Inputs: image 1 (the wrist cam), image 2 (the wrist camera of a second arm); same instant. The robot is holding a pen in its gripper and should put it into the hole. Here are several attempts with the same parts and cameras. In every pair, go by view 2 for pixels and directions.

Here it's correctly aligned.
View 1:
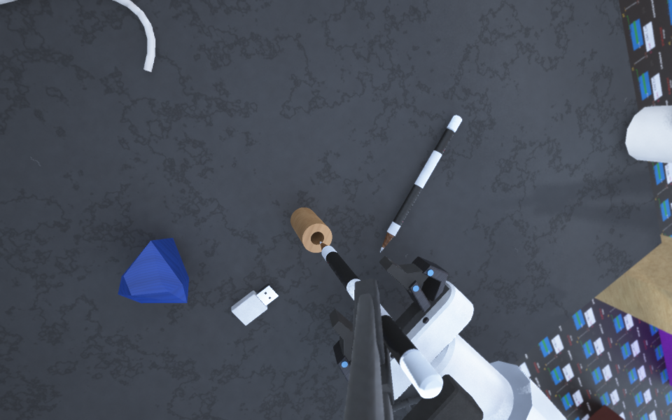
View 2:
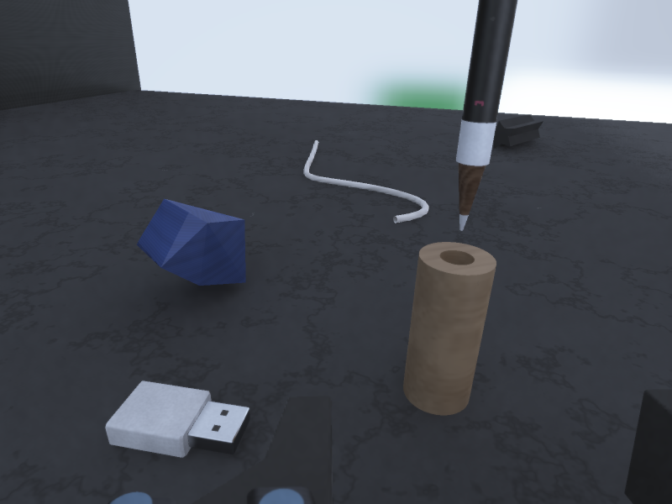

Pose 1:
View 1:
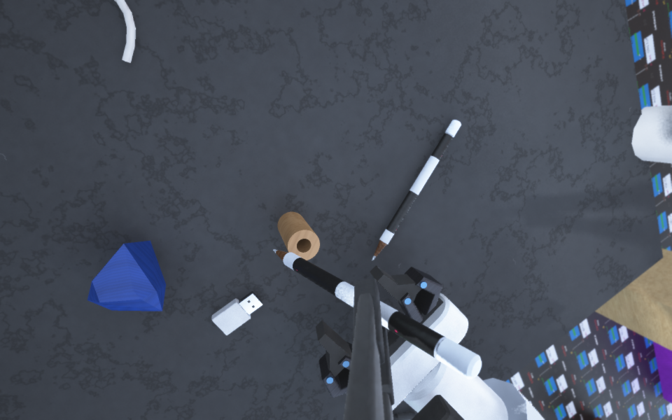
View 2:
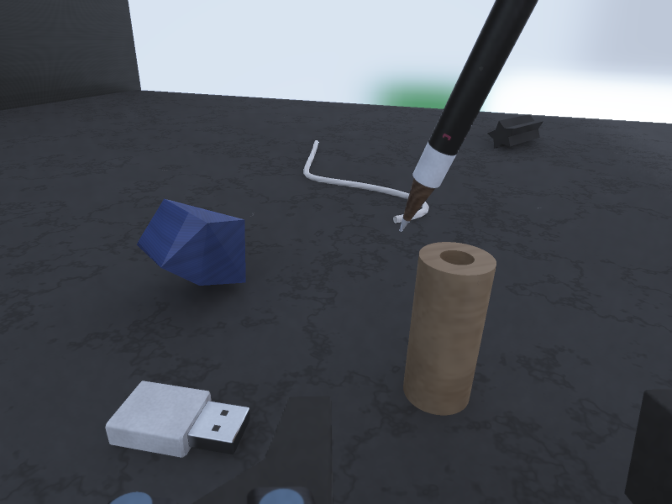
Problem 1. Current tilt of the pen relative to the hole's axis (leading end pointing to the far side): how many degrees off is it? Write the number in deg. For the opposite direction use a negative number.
+11

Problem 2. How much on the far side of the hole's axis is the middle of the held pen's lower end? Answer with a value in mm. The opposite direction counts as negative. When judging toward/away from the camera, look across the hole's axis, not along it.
+8.9

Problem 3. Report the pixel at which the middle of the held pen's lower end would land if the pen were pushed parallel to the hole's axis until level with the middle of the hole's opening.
[399, 237]

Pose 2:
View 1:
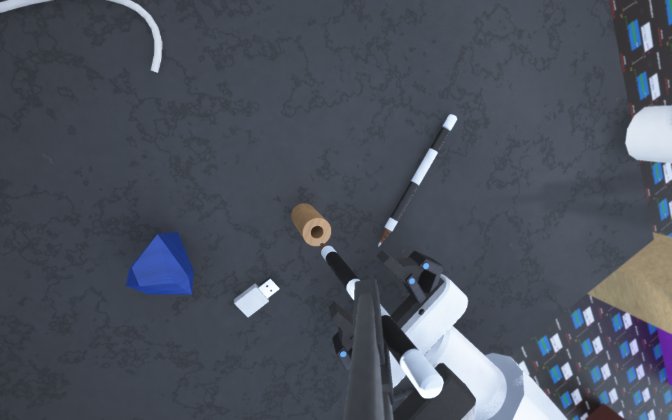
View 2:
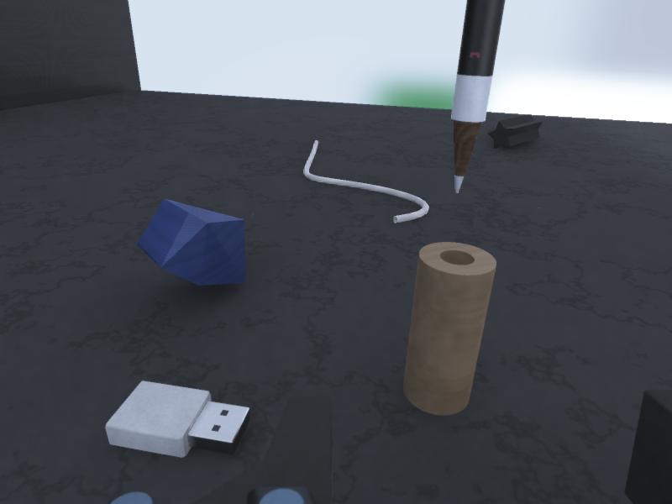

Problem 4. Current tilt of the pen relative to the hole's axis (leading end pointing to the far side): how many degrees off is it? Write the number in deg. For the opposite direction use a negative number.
0

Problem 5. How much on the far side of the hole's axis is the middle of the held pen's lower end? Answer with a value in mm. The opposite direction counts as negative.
+0.3

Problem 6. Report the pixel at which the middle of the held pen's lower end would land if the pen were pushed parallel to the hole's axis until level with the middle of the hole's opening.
[447, 255]
